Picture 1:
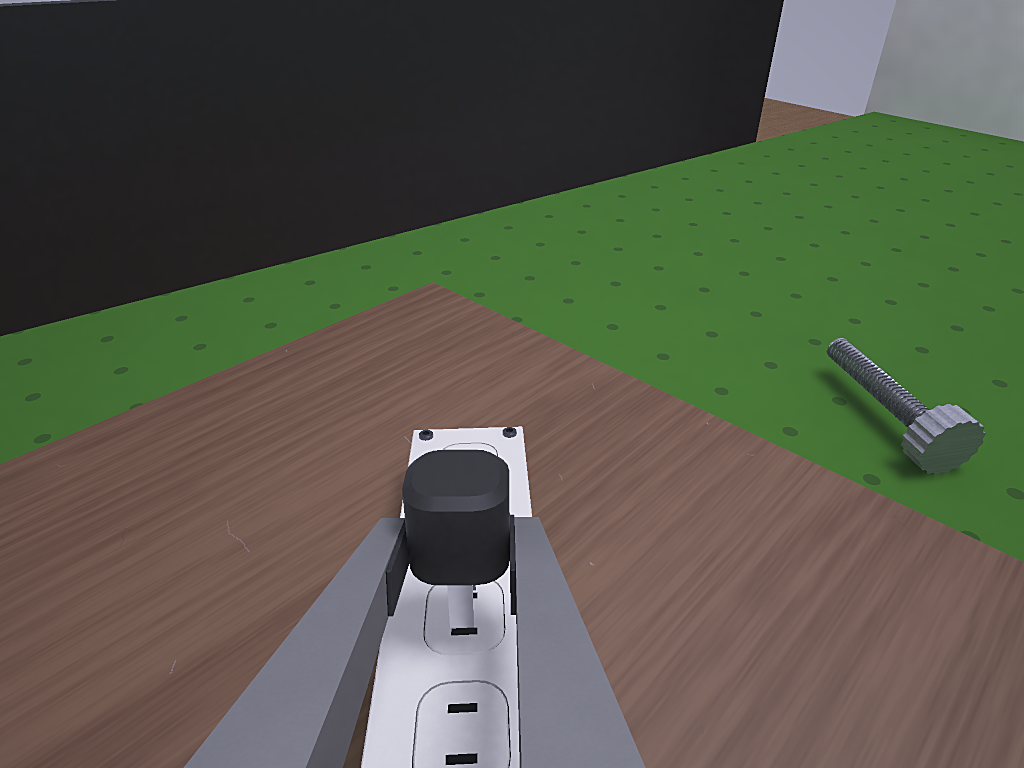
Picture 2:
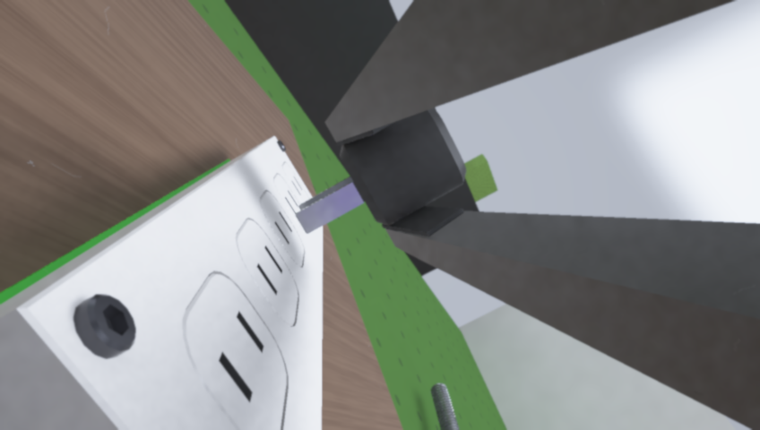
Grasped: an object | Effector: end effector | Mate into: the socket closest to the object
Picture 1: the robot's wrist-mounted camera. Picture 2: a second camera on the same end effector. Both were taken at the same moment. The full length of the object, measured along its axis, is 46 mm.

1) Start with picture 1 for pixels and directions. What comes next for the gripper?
Roll the object 2.0° anticlockwise, as seen from its back end. Move the object 4 mm further from the camera. Then guide it straight in.
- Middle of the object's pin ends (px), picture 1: (463,607)
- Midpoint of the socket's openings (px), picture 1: (464,613)
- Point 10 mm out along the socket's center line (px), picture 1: (463,587)
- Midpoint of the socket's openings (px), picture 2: (283,227)
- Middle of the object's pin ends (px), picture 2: (302,219)
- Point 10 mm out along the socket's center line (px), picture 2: (314,209)
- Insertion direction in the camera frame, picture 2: [-0.87, 0.50, 0.01]
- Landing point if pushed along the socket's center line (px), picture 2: (282,230)
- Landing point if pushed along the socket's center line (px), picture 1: (464,623)
